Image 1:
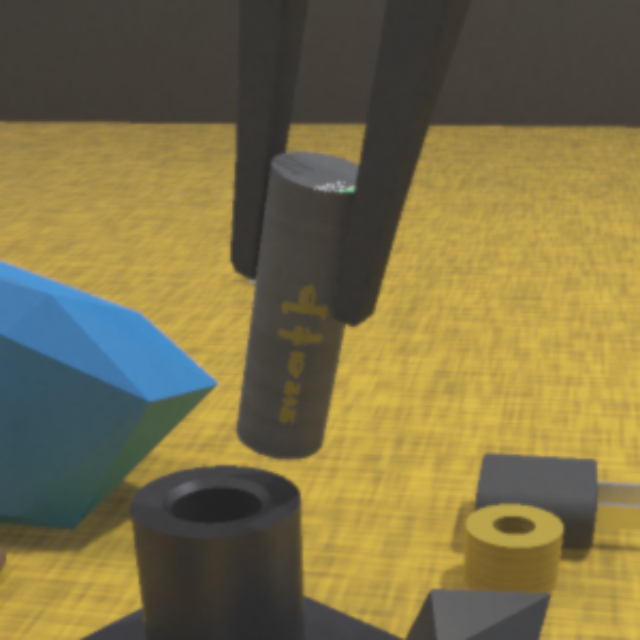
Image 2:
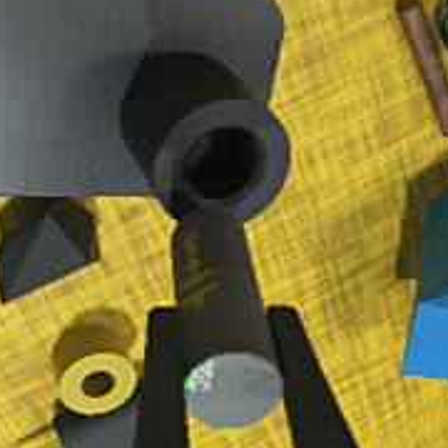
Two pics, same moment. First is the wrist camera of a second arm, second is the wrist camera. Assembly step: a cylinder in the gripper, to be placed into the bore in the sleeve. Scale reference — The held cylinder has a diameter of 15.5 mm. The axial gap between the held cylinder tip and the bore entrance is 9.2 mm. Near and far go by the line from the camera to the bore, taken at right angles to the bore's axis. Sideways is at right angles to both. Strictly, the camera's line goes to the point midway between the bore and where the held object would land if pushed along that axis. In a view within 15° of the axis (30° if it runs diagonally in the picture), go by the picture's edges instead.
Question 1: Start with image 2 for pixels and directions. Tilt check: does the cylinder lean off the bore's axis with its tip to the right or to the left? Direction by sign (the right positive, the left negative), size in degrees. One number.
+11
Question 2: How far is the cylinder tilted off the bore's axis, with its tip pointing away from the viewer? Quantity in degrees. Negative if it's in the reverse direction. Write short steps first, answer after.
Tip at (208, 243)
30 mm back along its center line: (223, 331)
If it were straight, that would be at (263, 332)
The difference has a component of 19.8 px toward the viewer
At about 4.22 px/mm, that's 19.8 / 4.22 = 4.7 mm
Its tail end leans asin(4.7 / 30) = 9° that way, so its tip points away from the viewer
Final answer: +9
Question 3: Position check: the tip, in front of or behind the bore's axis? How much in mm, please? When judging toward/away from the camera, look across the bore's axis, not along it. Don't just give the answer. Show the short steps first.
Image 2: tip at (208, 243), bore at (224, 167)
Image 1: tip at (279, 435), bore at (215, 499)
Let g be the gap along the axis, d the offset away from image 2's camera, and s the offset to the right in image 2
s ≈ -11.3 mm
In image 2 it looks 10.0 mm out along the axis: 0.55 g + 0.83 d + 0.05 s = 10.0
In image 1 it looks 10.5 mm out along the axis: 0.91 g + 0.42 d + 0.06 s = 10.5
Solving: g = 9.2 mm, d = 6.6 mm
Final answer: 6.6 mm behind
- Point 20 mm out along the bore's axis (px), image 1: (207, 390)
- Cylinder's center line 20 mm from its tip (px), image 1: (296, 331)
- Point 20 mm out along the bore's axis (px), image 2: (260, 215)
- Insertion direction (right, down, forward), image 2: [-0.24, -0.47, 0.85]
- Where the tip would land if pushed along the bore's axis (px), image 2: (194, 220)
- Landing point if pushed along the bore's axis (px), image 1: (281, 483)
